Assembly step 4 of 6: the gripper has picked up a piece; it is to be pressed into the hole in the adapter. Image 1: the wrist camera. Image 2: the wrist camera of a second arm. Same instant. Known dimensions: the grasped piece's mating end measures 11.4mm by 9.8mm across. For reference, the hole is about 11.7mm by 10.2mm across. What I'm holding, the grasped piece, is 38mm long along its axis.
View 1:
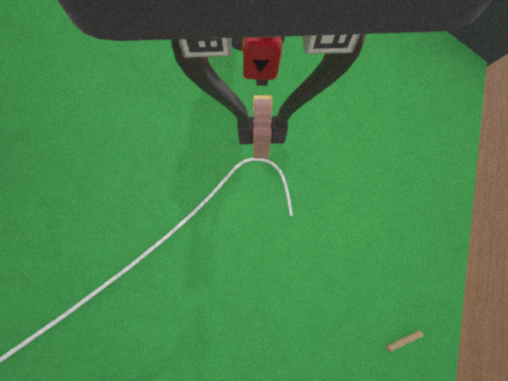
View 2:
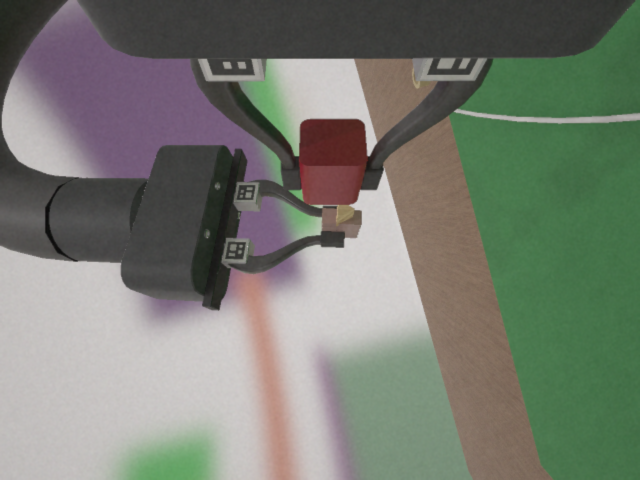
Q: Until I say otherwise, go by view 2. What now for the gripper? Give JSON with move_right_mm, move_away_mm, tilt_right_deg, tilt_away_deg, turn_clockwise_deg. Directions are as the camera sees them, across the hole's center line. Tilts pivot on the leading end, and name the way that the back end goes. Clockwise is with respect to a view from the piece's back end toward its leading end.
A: {"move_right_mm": -8.2, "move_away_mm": -0.2, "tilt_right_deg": 0, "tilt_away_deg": -4, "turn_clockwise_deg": 4}
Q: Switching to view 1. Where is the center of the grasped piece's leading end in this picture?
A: (262, 99)
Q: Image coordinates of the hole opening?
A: (260, 64)
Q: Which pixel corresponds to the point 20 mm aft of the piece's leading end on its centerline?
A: (262, 123)
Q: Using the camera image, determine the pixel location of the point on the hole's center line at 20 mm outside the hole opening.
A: (262, 86)
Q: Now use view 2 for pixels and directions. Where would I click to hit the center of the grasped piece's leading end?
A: (343, 207)
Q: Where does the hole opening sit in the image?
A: (330, 184)
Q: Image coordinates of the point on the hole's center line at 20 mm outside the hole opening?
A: (329, 204)
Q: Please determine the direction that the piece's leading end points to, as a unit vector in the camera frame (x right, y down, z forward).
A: [-0.01, -0.32, -0.95]
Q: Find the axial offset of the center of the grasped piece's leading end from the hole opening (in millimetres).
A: 22.4
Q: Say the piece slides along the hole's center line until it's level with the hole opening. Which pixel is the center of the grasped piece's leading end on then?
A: (347, 186)
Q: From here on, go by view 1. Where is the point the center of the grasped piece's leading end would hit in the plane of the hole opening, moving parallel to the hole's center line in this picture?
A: (261, 75)
